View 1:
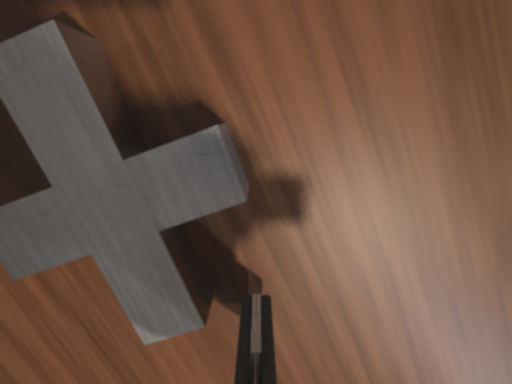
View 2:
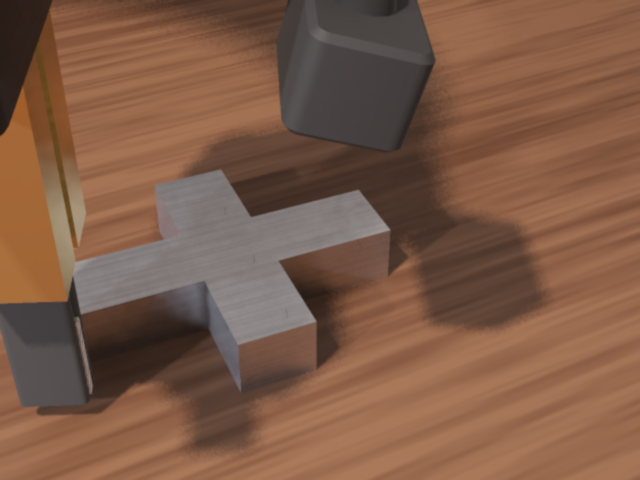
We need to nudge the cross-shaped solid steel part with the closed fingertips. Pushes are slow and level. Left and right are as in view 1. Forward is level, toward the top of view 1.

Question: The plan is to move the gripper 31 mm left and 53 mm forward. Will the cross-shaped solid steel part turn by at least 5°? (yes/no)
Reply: yes
